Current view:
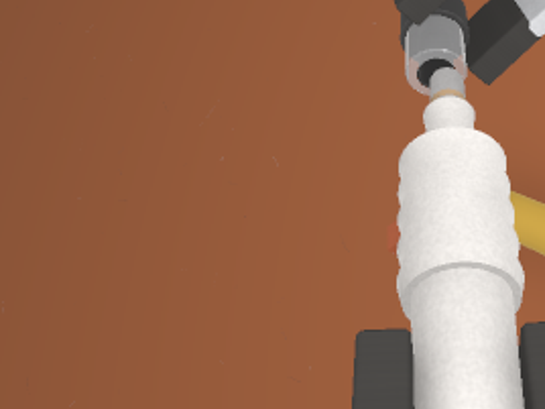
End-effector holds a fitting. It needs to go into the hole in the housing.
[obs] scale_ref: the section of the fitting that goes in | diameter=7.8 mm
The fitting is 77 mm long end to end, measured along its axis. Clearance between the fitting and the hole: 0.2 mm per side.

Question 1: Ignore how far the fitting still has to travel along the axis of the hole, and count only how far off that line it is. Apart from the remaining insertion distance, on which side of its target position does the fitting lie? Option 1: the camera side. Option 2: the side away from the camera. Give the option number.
2
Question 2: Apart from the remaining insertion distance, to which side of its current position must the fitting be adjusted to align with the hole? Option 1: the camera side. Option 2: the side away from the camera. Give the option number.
1
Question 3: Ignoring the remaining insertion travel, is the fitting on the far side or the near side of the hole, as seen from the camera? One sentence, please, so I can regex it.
It is on the far side.
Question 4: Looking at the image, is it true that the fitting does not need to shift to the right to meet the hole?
Yes
